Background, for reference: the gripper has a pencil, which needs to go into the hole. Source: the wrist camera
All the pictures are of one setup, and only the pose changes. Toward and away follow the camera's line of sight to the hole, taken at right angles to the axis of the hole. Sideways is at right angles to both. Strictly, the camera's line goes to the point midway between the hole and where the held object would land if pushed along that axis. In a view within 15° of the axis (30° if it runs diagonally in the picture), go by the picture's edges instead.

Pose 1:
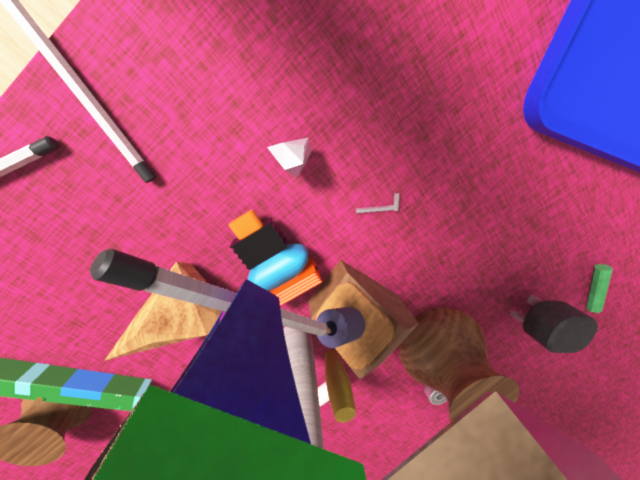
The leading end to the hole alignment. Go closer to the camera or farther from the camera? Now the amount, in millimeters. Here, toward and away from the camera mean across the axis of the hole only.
farther, 1.2 mm

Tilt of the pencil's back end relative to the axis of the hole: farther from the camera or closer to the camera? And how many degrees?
closer, 6°

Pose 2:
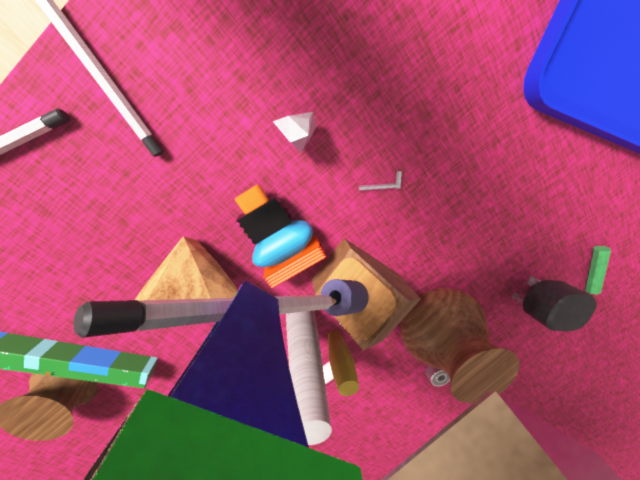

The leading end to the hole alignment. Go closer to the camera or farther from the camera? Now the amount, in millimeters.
farther, 1.6 mm

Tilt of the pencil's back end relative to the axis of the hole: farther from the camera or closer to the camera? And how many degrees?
0°

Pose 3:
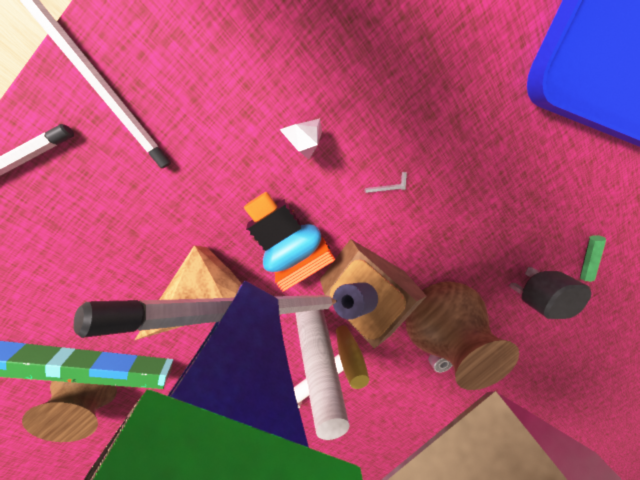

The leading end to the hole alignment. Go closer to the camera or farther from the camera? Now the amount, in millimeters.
closer, 1.1 mm

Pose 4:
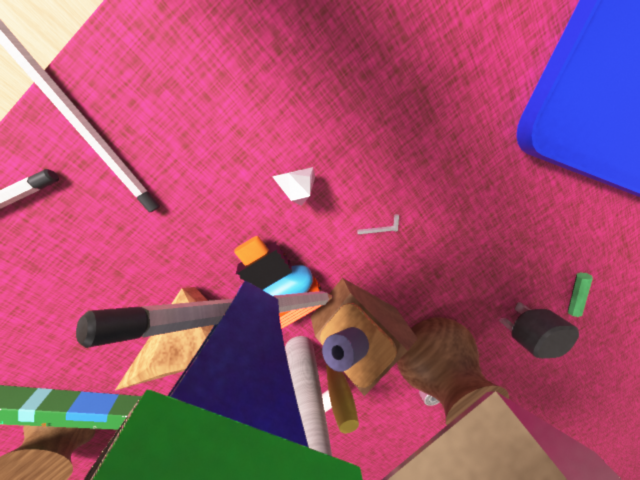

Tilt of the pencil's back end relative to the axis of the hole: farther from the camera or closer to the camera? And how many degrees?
0°

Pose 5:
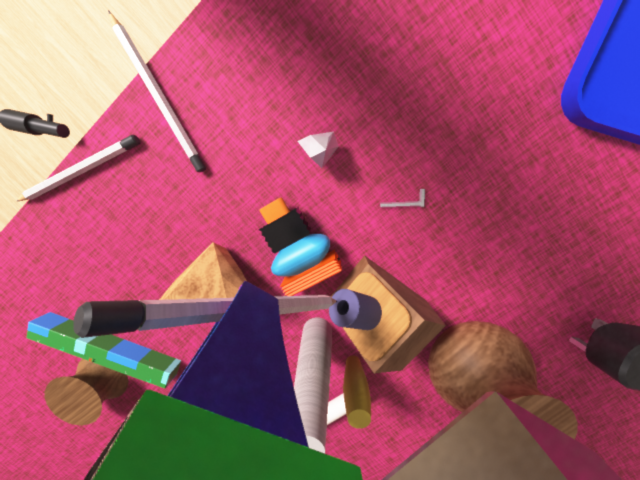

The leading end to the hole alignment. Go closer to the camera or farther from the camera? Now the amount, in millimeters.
closer, 4.0 mm

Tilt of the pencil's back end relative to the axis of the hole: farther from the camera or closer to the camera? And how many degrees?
closer, 11°

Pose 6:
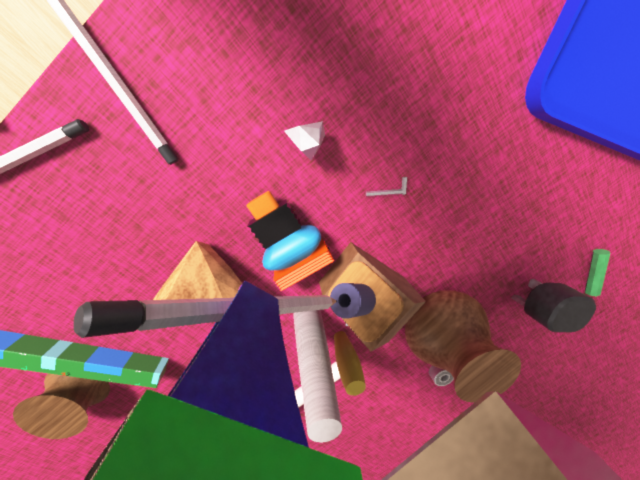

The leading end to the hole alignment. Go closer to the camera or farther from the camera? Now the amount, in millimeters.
0.0 mm

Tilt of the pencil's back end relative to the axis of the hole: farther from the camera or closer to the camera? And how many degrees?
0°

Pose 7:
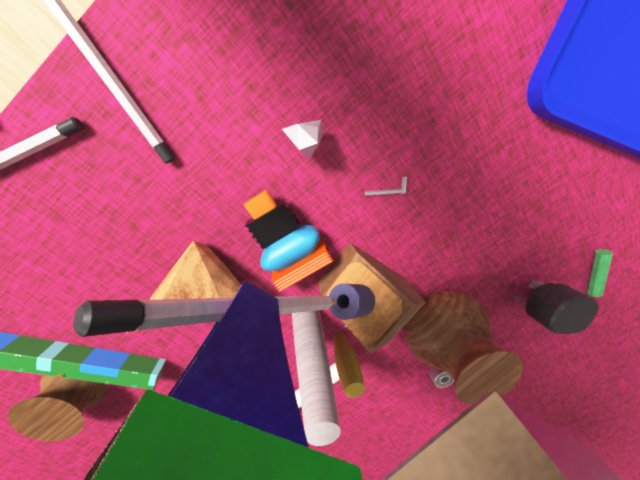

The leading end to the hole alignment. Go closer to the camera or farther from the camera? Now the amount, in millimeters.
closer, 0.2 mm

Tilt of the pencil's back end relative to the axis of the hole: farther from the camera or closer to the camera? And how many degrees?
0°

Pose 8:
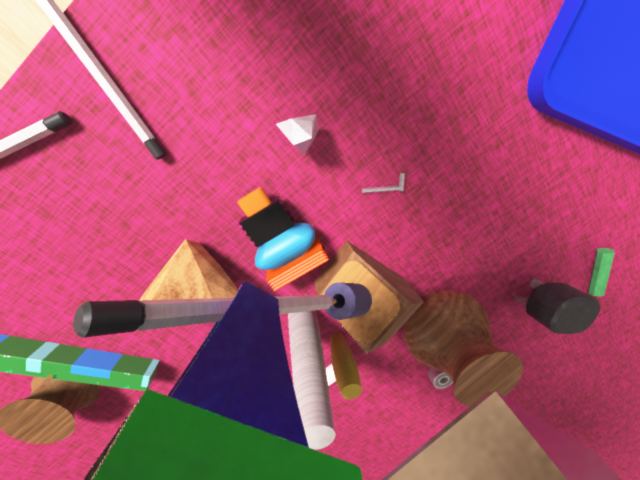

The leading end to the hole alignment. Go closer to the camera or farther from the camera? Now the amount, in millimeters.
0.0 mm

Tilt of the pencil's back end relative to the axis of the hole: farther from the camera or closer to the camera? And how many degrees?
0°
